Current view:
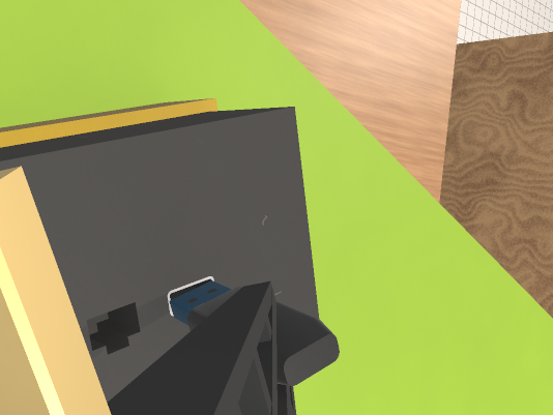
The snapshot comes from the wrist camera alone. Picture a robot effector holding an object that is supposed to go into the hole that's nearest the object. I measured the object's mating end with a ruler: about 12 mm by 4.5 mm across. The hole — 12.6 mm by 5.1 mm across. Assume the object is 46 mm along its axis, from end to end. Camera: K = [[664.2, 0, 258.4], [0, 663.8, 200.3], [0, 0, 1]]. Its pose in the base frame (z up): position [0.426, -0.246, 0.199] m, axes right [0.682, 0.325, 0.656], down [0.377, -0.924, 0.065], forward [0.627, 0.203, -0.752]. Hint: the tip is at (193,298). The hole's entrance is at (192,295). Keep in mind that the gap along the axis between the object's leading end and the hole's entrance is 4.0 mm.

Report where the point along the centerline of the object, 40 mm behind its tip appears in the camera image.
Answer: (293,349)

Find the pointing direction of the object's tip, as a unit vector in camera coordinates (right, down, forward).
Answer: [-0.54, -0.11, 0.83]

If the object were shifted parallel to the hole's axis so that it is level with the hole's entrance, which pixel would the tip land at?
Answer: (183,295)

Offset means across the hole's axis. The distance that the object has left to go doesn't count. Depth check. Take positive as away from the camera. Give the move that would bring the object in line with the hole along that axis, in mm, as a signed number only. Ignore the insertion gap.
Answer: +2.5

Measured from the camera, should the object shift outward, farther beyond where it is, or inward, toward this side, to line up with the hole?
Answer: Outward

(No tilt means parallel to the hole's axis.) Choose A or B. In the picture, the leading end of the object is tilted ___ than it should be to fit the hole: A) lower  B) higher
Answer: B

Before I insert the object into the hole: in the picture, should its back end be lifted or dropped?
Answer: Lifted

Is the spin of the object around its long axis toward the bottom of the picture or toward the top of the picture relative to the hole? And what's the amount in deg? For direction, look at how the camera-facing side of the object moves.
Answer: down, 8.0°

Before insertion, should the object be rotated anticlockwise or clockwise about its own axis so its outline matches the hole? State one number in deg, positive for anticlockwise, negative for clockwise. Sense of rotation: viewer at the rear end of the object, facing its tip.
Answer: -8.0

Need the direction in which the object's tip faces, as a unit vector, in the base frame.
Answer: [0.11, 0.10, -0.99]

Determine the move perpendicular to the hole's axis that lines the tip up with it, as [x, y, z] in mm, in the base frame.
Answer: [2.5, 0.7, 0.0]

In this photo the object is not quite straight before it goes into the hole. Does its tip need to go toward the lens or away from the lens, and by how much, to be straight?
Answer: Toward the lens, 6.4°

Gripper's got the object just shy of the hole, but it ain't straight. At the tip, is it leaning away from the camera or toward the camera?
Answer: Away

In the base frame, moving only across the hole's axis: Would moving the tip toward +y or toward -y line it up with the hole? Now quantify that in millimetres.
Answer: +y, 0.7 mm
